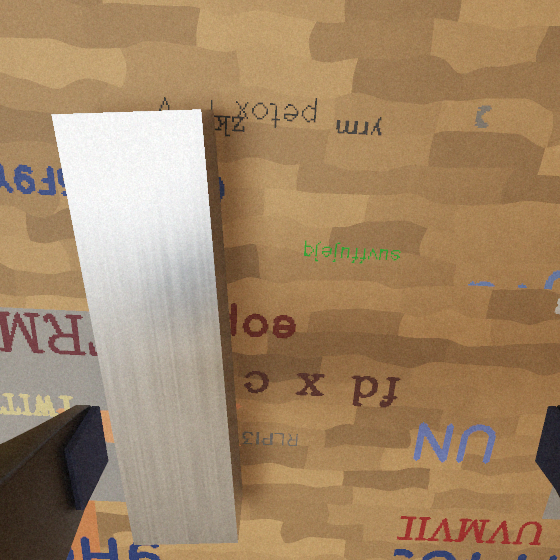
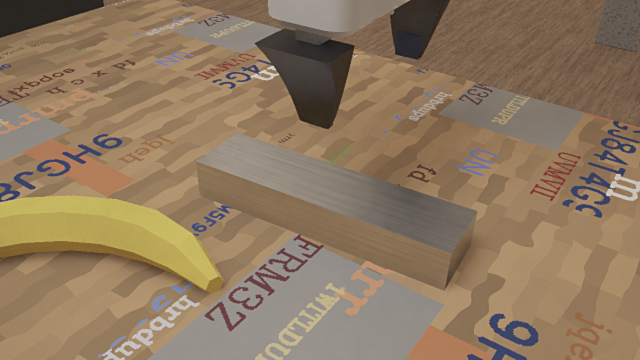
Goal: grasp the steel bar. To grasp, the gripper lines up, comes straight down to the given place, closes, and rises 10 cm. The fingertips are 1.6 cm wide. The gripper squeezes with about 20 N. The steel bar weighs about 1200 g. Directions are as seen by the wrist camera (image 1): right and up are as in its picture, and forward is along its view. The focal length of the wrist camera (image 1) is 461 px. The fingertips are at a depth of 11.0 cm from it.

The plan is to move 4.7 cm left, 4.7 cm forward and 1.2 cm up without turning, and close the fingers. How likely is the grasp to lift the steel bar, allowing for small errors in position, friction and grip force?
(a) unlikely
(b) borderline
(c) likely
c

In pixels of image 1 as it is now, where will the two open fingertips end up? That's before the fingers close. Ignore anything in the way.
(19, 352) and (323, 352)

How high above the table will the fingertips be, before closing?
1.5 cm
